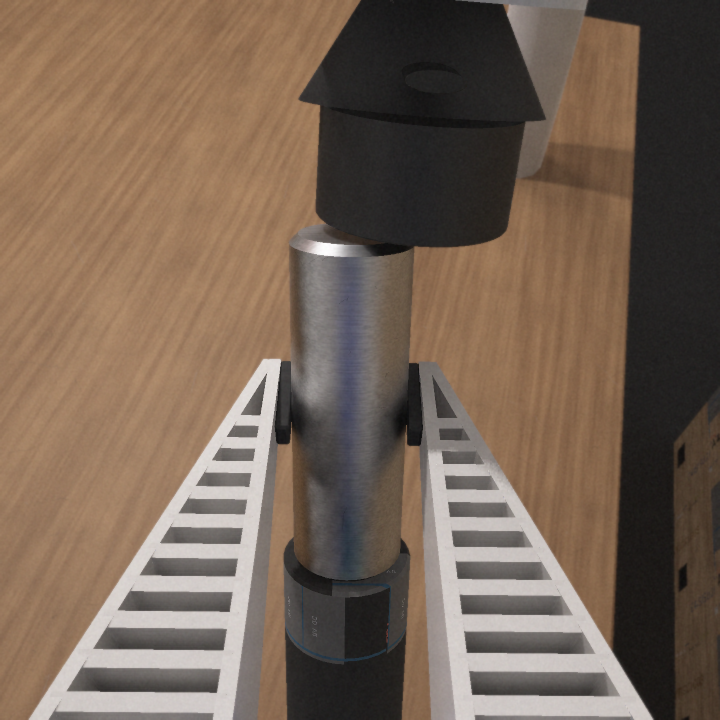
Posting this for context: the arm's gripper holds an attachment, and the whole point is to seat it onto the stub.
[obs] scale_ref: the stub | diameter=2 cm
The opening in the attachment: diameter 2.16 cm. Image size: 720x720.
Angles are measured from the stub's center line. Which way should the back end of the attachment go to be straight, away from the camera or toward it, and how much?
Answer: Away from the camera, 5.6 degrees.

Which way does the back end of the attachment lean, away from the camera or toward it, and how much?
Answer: Toward the camera, 5.6 degrees.

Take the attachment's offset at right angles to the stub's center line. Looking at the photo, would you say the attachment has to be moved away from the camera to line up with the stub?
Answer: No

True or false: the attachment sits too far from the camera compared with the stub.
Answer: True

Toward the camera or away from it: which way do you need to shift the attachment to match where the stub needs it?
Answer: Toward

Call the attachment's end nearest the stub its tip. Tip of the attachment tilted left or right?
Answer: Left

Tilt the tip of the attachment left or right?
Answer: Right

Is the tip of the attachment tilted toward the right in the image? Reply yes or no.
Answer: no

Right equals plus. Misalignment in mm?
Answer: 9.4 mm

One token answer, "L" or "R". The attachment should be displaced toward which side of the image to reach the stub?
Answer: L
